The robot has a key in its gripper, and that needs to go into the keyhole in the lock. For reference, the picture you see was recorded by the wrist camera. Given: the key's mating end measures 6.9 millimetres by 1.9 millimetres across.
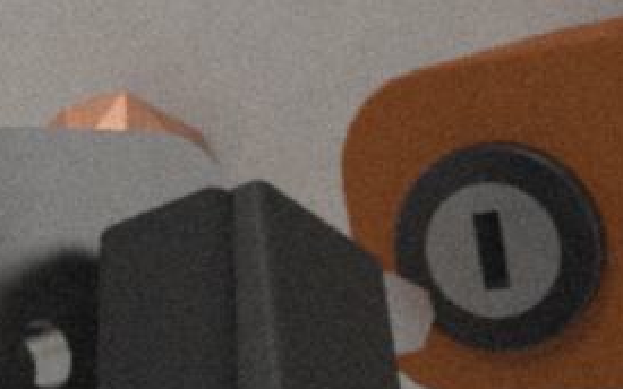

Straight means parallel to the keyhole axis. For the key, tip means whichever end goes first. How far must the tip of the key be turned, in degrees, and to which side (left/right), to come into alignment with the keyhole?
10 degrees, left
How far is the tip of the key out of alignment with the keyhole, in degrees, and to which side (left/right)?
10 degrees, right
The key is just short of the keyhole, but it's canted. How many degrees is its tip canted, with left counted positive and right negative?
-10°
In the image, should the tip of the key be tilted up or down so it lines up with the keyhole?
up
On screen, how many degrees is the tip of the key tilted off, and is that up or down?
8°, down
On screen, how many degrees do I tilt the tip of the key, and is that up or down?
8°, up
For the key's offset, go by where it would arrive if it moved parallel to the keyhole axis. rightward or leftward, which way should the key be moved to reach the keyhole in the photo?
leftward
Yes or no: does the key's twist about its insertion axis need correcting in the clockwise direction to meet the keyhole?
Yes
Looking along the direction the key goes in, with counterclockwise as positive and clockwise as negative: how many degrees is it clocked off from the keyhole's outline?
11°
